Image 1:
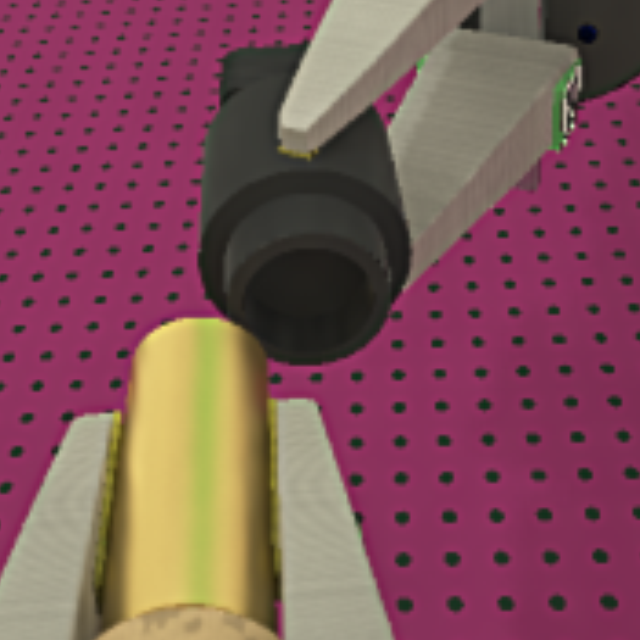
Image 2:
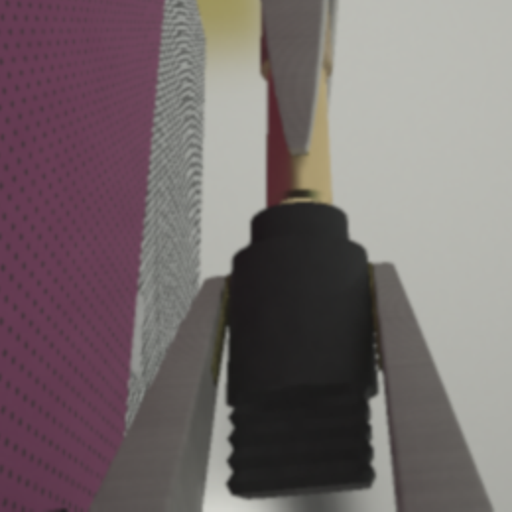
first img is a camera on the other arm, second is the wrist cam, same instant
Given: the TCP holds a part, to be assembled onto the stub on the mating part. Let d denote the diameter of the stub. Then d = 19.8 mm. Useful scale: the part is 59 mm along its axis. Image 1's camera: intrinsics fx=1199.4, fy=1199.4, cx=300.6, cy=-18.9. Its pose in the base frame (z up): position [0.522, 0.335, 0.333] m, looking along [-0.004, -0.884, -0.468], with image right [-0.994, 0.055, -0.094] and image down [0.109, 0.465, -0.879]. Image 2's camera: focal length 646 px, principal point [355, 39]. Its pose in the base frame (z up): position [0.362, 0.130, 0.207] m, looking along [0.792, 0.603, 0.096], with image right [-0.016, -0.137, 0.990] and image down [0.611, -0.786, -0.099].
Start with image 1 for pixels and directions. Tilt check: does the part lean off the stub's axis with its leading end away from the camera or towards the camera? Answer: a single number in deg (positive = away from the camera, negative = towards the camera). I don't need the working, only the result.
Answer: 0.0
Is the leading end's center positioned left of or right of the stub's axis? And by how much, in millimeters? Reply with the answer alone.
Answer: right, 16.3 mm
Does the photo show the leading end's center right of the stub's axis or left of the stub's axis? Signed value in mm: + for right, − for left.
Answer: 16.3
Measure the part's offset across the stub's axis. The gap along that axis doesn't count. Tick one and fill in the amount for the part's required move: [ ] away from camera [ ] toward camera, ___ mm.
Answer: Away from camera, 2.2 mm
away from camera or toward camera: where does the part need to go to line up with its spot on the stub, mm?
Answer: away from camera, 2.2 mm
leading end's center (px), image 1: [309, 301]
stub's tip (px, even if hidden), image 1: [200, 362]
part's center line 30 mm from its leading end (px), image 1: [299, 190]
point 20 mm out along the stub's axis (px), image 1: [203, 275]
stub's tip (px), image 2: [299, 210]
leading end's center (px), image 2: [299, 220]
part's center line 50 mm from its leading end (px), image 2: [304, 443]
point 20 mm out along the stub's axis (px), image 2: [300, 279]
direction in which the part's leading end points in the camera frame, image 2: [-0.07, -0.79, 0.61]
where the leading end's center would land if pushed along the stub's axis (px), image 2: [298, 185]
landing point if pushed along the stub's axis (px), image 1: [312, 346]
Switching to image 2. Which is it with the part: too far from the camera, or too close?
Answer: Too close to the camera, 16.5 mm.
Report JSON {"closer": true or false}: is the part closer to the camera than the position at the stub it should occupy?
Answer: {"closer": true}
